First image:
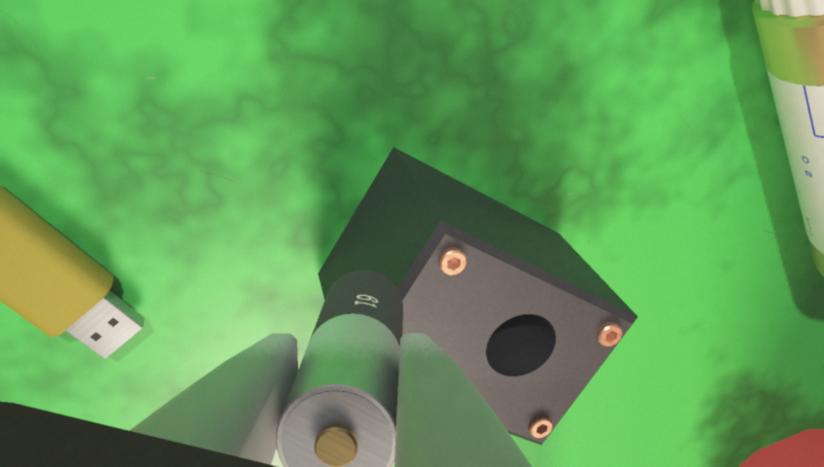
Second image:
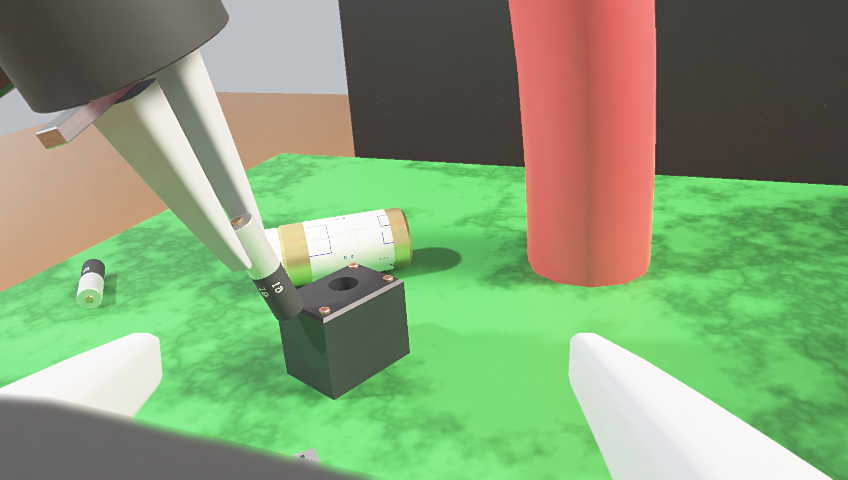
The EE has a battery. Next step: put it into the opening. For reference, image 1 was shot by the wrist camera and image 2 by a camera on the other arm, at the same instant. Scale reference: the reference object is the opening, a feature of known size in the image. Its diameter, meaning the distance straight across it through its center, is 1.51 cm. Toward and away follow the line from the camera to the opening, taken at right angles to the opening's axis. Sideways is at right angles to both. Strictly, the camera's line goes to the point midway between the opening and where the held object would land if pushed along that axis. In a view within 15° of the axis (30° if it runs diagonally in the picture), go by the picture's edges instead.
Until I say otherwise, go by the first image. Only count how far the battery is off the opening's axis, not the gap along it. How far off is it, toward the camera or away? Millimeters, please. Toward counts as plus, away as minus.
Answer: +26.7 mm
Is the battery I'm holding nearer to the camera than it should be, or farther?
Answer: It's nearer than it should be.
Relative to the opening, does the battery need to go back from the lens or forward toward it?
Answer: Back from the lens, 26.7 mm.
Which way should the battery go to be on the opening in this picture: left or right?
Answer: right
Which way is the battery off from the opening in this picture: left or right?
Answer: left
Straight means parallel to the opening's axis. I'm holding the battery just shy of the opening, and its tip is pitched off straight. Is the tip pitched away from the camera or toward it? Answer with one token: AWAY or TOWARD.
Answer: AWAY
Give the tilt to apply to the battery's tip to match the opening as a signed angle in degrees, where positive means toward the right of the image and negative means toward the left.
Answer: -6°
